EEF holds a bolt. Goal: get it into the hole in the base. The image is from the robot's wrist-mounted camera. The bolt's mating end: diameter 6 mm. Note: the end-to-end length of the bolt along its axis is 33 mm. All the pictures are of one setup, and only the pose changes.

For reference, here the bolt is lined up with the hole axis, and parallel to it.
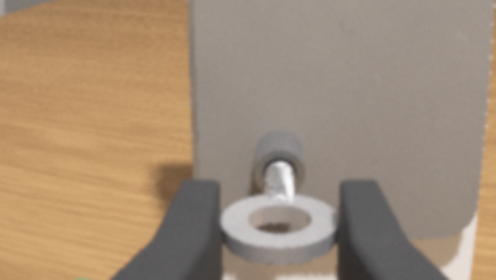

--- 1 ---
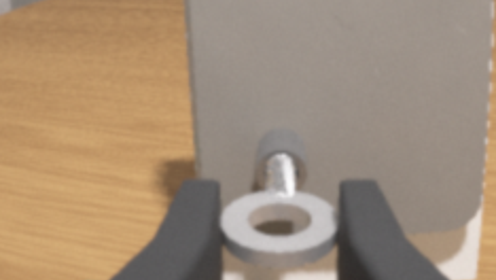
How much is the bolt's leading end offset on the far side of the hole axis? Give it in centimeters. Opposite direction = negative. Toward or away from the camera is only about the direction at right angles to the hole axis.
-0.2

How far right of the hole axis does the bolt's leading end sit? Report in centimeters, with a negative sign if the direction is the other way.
0.0

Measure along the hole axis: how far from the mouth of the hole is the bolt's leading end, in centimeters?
0.0 cm

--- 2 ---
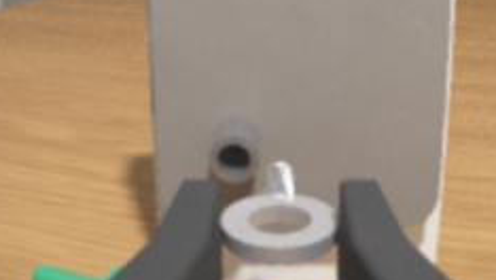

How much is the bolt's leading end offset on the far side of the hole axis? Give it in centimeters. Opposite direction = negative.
+0.2

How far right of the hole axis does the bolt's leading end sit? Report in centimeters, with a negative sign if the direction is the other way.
+1.0

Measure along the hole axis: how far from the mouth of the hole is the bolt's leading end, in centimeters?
0.2 cm

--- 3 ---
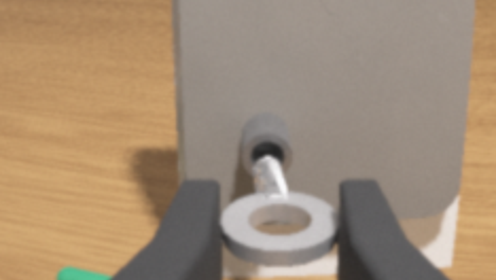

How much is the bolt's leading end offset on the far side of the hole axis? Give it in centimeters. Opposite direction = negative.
+0.2

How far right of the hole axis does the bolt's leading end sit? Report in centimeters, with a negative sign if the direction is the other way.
0.0

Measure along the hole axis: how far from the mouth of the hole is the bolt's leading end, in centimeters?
0.3 cm

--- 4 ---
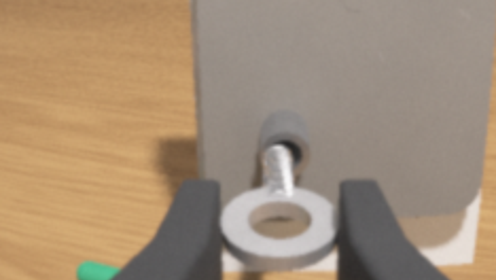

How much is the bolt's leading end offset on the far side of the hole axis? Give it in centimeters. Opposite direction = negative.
-0.1

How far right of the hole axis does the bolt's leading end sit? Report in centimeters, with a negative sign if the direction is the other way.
-0.2

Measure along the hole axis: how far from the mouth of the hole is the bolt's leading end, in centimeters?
0.2 cm

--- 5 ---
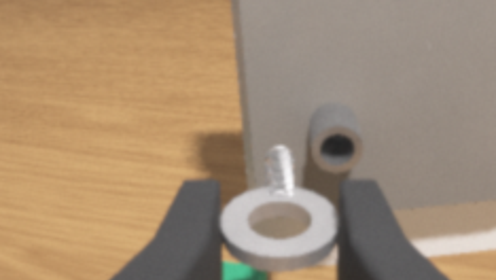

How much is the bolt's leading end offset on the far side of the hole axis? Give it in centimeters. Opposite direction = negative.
+0.1

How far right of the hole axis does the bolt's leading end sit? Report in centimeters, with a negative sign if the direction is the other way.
-1.2

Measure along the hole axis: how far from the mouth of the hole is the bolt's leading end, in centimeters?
0.0 cm

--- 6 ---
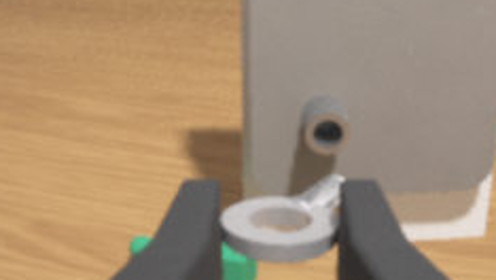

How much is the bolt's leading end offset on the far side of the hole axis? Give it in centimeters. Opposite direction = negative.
+0.1

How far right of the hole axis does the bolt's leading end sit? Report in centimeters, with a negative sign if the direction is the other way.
-0.1

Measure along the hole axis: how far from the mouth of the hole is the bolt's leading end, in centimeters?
2.5 cm

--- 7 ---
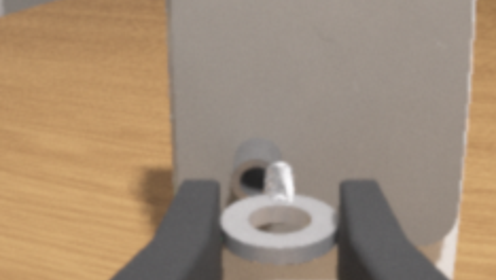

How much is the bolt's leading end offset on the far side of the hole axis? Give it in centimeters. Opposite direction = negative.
-0.2

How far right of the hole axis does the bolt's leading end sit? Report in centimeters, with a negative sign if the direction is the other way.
+0.5

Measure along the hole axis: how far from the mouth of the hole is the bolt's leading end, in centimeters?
0.0 cm
